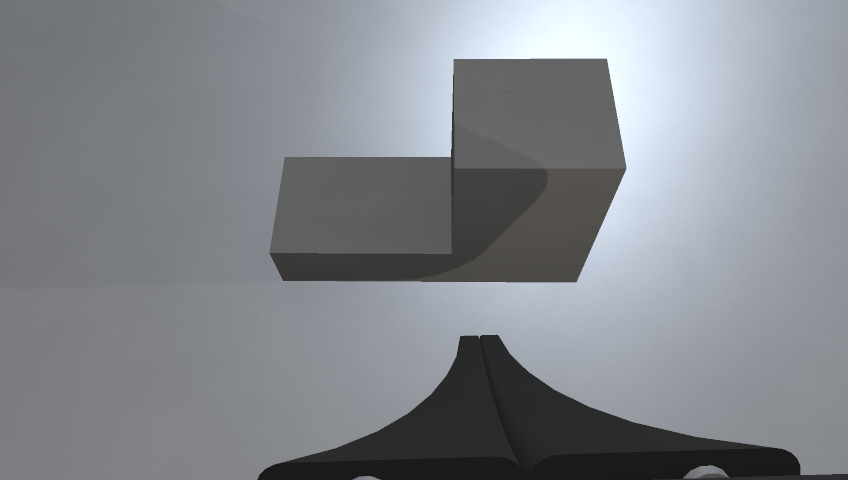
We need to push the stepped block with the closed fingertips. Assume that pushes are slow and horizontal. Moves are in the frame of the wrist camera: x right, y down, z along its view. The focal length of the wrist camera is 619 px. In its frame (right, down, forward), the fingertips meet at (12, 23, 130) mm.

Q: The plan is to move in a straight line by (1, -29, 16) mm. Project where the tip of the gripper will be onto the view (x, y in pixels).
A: (478, 217)

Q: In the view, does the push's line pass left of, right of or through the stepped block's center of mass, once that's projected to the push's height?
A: Through it

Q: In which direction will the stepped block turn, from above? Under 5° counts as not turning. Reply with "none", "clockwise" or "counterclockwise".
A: none

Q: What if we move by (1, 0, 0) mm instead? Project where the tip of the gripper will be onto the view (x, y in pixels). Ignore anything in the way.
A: (481, 352)

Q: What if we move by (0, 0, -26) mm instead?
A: (492, 379)
